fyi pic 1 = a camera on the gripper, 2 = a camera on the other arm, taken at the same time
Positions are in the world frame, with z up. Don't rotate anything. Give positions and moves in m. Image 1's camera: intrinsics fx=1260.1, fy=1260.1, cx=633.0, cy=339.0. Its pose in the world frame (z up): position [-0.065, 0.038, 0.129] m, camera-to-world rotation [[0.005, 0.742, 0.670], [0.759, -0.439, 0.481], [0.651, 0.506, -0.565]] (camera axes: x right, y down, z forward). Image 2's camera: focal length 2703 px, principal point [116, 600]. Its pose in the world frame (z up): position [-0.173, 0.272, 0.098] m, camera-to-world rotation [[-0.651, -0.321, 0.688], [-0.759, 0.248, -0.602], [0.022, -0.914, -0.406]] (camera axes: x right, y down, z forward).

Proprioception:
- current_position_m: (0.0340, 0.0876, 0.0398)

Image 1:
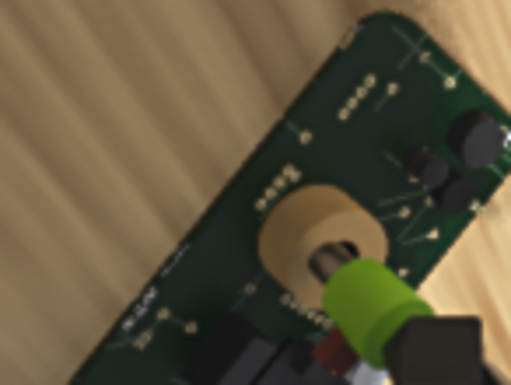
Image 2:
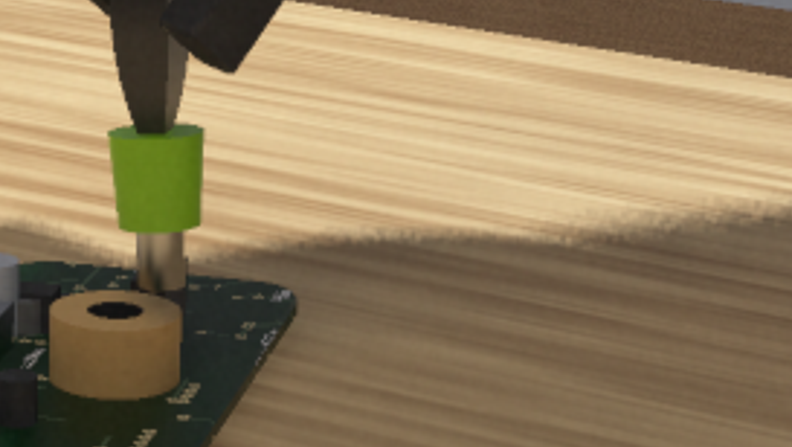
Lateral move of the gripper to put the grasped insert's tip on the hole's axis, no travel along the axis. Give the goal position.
(0.0379, 0.0906, 0.0398)
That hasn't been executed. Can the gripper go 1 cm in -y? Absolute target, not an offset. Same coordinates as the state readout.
(0.0340, 0.0776, 0.0398)
